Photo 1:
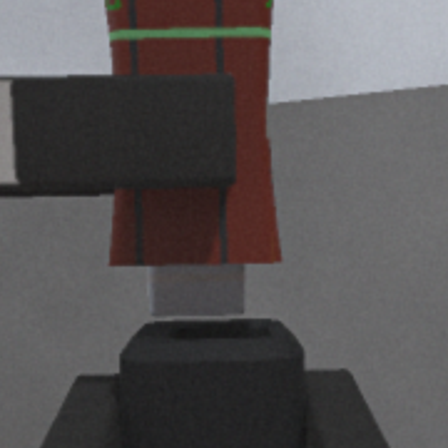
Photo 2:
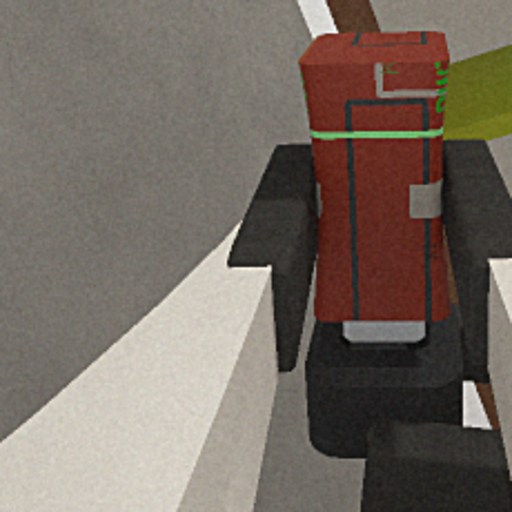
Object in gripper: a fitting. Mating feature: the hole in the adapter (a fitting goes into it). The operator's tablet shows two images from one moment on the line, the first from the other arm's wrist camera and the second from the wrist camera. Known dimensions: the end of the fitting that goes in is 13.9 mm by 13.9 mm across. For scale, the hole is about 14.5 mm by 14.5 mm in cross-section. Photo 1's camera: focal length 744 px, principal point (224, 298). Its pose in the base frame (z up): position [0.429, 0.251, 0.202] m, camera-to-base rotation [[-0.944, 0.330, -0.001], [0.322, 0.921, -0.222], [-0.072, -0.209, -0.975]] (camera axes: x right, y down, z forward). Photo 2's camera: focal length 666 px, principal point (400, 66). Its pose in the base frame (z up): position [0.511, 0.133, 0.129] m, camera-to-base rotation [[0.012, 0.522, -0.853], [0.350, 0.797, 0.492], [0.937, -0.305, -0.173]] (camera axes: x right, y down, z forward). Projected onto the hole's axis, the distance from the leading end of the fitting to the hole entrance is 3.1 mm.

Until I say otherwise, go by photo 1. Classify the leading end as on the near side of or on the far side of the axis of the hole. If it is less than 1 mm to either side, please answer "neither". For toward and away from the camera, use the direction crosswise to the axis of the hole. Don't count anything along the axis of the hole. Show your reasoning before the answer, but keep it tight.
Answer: Photo 1: leading end at (198, 310), hole at (222, 330)
Photo 2: leading end at (386, 317), hole at (386, 321)
Let g be the gap along the axis, d the offset away from photo 1's camera, and s the offset to the right in photo 1
s ≈ -3.6 mm
In photo 1 it looks 3.1 mm out along the axis: 0.99 g + 0.15 d = 3.1
In photo 2 it looks -0.1 mm across the axis (right is positive): -1.0 d + 0.05 s = -0.1
Solving: g = 3.1 mm, d = -0.1 mm
So: neither
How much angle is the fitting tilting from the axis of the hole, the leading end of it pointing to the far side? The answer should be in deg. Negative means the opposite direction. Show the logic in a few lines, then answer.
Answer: If it were straight, the fitting would be seen about 83° from end-on
It's seen about 83° from end-on
Its rear end leans 83 - 83 = 0°
So: 0
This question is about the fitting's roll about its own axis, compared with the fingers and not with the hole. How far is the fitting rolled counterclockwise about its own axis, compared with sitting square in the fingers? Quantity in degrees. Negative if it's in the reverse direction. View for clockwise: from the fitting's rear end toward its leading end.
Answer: -3
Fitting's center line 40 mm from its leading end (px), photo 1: (191, 38)
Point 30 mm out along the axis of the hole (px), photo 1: (218, 129)
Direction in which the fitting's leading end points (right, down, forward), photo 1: [0.02, 0.99, 0.11]
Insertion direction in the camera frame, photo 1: [0.02, 0.99, 0.11]
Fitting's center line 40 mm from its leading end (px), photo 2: (379, 102)
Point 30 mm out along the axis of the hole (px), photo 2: (382, 169)
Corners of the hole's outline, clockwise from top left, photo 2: (351, 298), (425, 298), (426, 346), (343, 346)
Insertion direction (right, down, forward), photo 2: [0.02, 0.97, 0.23]
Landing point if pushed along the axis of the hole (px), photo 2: (386, 333)
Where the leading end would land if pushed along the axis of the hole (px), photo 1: (198, 330)
